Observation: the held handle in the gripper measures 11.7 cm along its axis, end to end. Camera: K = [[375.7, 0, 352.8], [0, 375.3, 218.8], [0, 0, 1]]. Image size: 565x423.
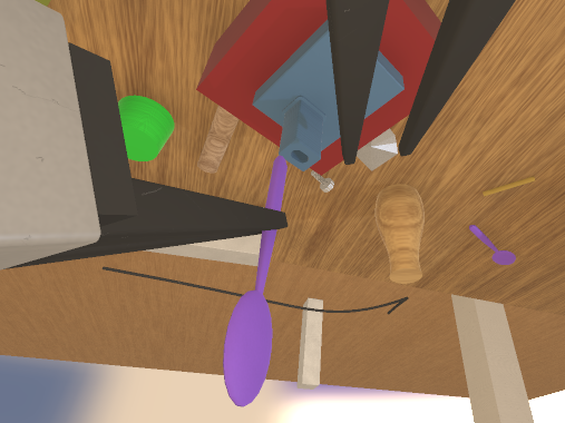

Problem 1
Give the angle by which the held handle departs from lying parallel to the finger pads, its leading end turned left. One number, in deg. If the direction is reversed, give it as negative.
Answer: -2

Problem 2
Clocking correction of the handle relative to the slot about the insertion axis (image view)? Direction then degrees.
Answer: CCW 22 deg

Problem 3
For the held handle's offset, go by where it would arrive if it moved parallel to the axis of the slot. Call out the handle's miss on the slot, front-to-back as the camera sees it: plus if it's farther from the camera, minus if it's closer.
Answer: -8 mm

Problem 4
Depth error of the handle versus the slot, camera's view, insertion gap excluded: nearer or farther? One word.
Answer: nearer

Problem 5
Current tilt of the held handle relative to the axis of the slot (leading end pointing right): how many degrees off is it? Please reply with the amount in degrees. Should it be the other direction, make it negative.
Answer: +1

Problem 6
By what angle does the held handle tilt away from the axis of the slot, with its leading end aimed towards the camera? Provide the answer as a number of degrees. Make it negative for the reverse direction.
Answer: +1

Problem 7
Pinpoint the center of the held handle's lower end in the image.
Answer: [281, 158]

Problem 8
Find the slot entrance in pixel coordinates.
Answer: [299, 156]

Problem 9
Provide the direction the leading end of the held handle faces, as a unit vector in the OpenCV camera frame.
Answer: [0.01, -0.81, 0.59]

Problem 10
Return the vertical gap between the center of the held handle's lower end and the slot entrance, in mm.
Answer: 12 mm

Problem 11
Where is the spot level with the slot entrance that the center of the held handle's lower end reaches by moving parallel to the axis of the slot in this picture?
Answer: [284, 143]
